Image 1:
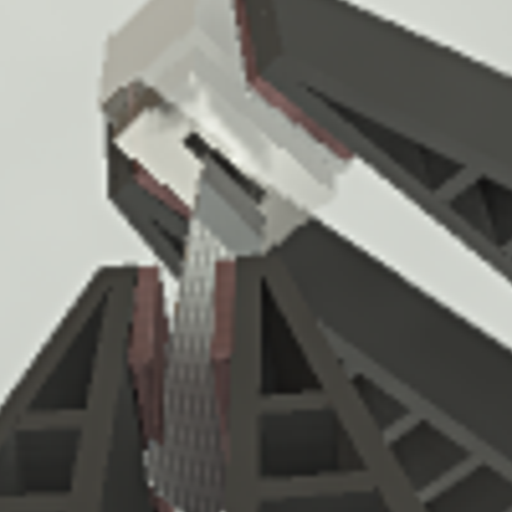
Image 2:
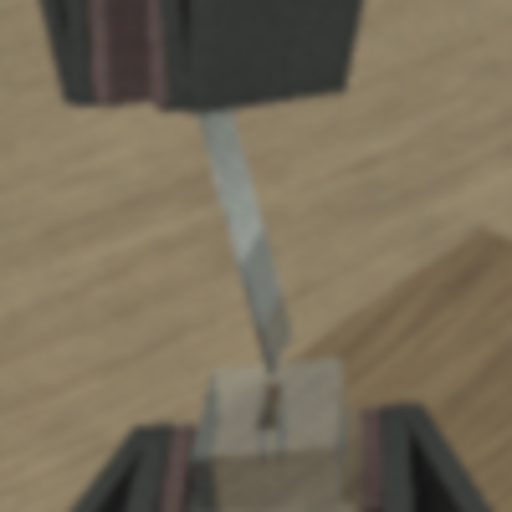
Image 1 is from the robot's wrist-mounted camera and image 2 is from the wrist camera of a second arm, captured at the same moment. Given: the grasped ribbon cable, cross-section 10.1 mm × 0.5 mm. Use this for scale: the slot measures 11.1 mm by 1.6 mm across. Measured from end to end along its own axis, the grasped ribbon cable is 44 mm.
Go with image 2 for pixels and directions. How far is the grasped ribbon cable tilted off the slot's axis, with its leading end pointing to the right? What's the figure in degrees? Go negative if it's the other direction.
8
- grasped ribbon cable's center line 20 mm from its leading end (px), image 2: (221, 136)
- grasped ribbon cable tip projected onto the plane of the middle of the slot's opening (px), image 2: (286, 403)
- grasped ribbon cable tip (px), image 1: (235, 186)
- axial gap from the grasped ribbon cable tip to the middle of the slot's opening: 4.8 mm
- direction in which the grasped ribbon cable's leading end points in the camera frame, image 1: [0.06, -0.55, 0.84]
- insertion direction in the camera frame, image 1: [-0.04, -0.46, 0.89]
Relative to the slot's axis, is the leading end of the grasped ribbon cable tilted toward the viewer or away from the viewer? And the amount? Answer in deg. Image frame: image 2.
toward, 1°
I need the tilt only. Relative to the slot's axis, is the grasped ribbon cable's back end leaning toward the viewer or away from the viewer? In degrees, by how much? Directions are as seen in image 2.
away, 1°
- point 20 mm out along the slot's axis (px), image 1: (223, 280)
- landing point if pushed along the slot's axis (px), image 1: (235, 161)
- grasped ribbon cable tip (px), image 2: (280, 352)
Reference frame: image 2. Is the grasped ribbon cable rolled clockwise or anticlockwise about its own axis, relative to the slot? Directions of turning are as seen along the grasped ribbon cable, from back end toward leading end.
clockwise
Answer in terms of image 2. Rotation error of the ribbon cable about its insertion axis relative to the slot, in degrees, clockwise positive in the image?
+7
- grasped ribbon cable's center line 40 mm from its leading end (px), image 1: (187, 473)
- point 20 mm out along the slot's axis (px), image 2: (243, 187)
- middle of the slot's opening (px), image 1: (225, 169)
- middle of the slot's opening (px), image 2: (270, 405)
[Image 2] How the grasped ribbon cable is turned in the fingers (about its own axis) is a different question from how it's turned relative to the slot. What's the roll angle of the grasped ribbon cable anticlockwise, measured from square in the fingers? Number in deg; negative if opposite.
32
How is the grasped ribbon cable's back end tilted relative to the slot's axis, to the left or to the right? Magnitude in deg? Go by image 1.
left, 6°
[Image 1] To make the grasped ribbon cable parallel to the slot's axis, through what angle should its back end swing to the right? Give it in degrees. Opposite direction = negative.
6
